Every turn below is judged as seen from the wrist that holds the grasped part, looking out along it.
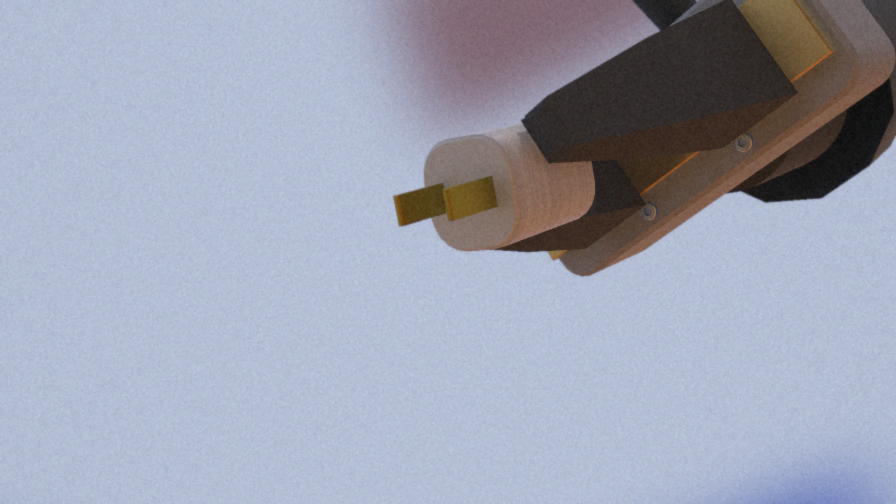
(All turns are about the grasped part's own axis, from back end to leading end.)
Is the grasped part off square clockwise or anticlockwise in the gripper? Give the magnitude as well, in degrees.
Anticlockwise, 27.1°
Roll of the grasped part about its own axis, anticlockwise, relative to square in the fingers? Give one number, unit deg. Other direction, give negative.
27.1
